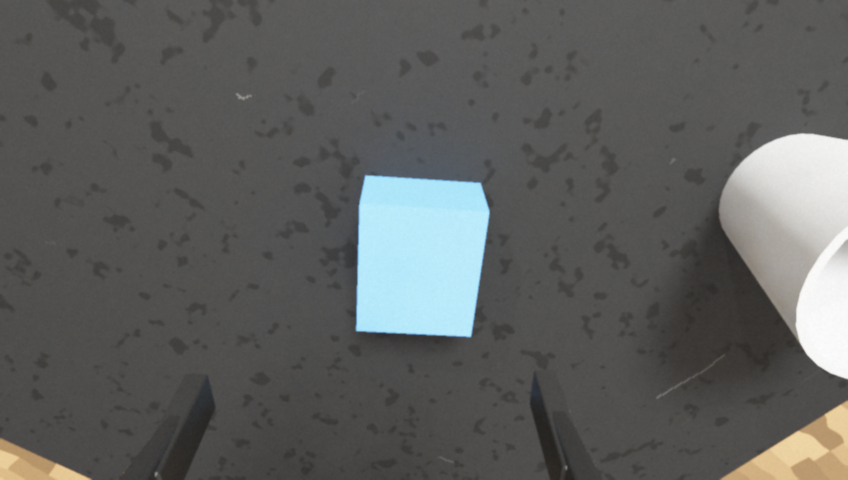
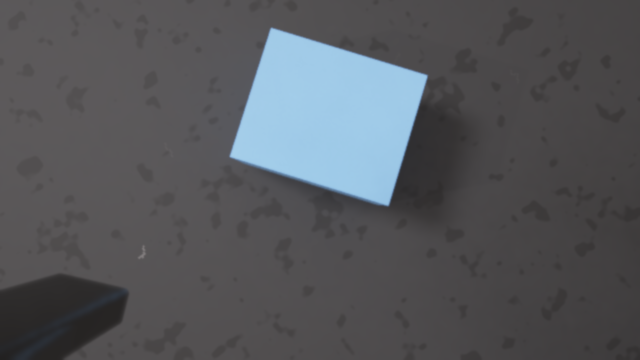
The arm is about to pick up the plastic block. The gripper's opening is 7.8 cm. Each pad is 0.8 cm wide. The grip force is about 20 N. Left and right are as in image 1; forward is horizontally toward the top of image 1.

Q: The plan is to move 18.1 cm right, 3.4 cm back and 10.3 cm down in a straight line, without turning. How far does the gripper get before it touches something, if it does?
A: About 11.5 cm
